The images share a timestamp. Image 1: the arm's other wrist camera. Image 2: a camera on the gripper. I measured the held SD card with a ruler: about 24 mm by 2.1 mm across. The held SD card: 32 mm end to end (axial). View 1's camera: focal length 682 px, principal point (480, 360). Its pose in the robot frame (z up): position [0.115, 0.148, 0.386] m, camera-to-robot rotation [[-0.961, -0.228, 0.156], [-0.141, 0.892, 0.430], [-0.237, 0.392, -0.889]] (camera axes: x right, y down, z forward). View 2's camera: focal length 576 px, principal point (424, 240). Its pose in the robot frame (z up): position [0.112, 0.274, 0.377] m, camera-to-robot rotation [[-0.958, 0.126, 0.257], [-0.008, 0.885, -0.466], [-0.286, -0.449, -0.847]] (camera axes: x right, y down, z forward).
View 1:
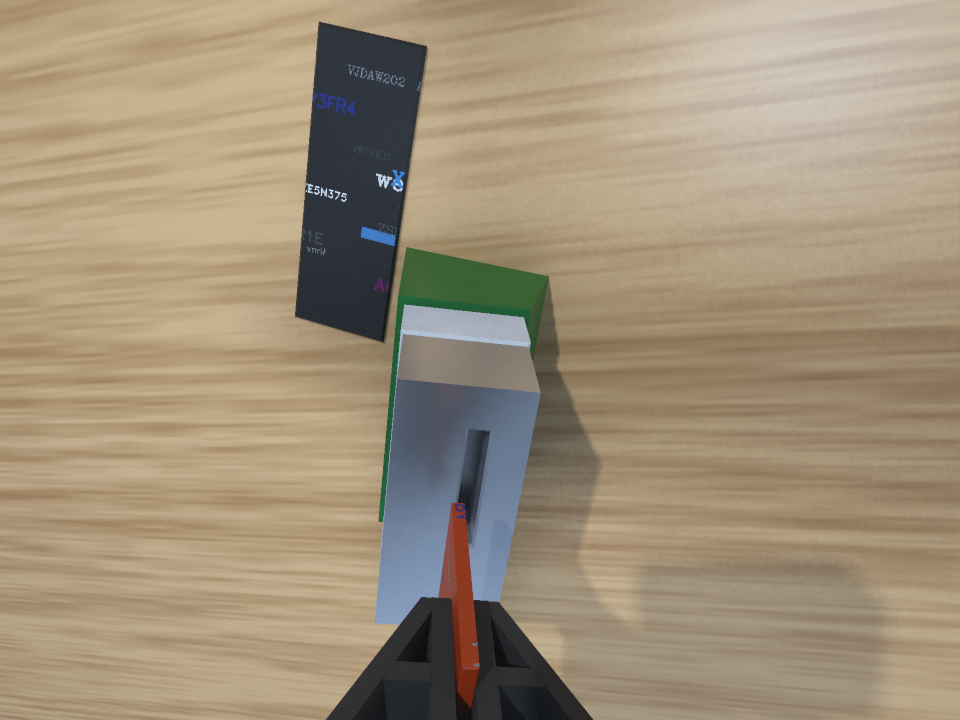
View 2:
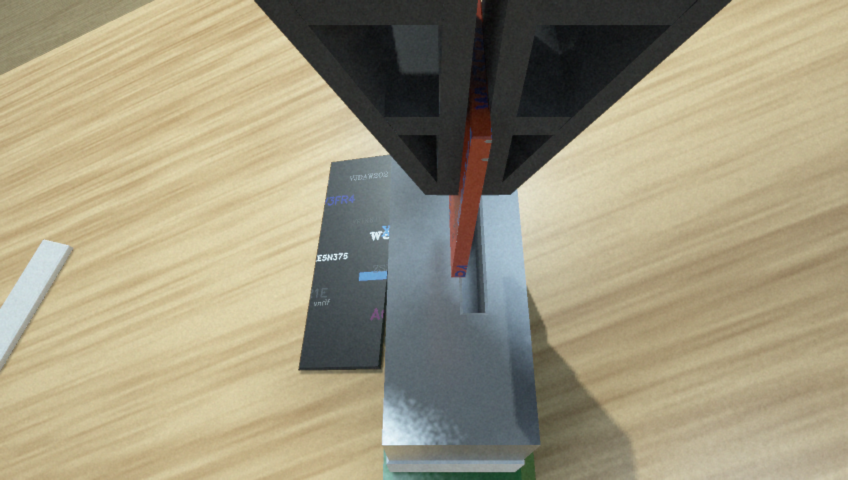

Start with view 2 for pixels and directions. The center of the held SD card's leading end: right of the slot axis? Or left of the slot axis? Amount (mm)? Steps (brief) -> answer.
Leading end at (455, 210), slot at (471, 246)
Gap along the axis ≈ 16.9 mm
Pushed straight in, it lands at (451, 257)
Its miss has a component of 18.7 px left
Scale that way ≈ 5.4 px/mm
Offset = 18.7 / 5.4 = 3.5 mm
Final answer: Left, 3.5 mm
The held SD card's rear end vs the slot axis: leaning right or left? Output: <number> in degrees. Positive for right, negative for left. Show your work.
Leading end at (455, 210)
30 mm back along its center line: (474, 66)
If it were straight, that would be at (468, 73)
The difference has a component of 4.9 px right
At about 8.85 px/mm, that's 4.9 / 8.85 = 0.6 mm
Its rear end leans asin(0.6 / 30) = 1° that way, so its leading end points left
Final answer: 1
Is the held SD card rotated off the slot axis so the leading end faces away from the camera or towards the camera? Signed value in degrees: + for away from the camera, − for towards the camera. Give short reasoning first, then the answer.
If it were straight, the held SD card would be seen about 31° from end-on
It's seen about 33° from end-on
Its rear end leans 33 - 31 = 2° away from the camera, so its leading end points towards the camera
Final answer: -2
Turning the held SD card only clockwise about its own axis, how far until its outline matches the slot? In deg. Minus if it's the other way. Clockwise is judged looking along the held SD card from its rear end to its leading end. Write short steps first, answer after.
Across its leading end, its midline runs from (449, 210) to (462, 210)
Matched to the slot, that would run from (449, 210) to (462, 210)
So it's rolled about 0°
Final answer: 0
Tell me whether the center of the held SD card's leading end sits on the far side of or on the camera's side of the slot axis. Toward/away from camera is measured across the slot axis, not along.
Camera's side
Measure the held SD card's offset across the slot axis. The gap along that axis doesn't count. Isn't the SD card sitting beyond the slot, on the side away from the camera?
No
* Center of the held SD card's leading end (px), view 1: (449, 562)
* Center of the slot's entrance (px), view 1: (470, 490)
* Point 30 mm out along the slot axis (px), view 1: (477, 615)
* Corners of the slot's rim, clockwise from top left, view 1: (468, 431), (490, 433), (471, 545), (451, 544)
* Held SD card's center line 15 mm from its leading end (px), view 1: (453, 632)
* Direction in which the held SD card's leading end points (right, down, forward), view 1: [-0.08, -0.41, 0.91]
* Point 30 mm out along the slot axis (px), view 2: (487, 148)
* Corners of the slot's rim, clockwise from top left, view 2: (458, 188), (479, 188), (485, 312), (463, 312)
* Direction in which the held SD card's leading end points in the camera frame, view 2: [-0.02, 0.50, 0.87]
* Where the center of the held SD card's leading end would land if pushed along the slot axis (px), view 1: (448, 498)
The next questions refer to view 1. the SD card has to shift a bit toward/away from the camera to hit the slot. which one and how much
toward, 1.5 mm
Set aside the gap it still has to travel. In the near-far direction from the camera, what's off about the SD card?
It's too far from the camera.
